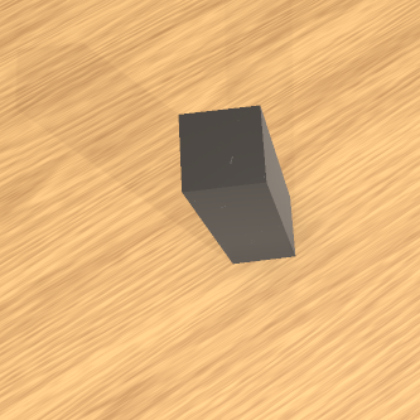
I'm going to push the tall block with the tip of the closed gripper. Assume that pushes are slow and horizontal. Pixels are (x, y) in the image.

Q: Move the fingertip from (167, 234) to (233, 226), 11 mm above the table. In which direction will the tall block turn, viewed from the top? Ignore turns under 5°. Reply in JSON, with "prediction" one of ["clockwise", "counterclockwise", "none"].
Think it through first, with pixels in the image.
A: In the image, it goes mostly right.
The center of mass is at (244, 195). Projected to the push's height, it's at (259, 224).
The push's line passes through the center of mass.
Pushing right, through the center of mass, slides it with almost no turn.
Answer: {"prediction": "none"}
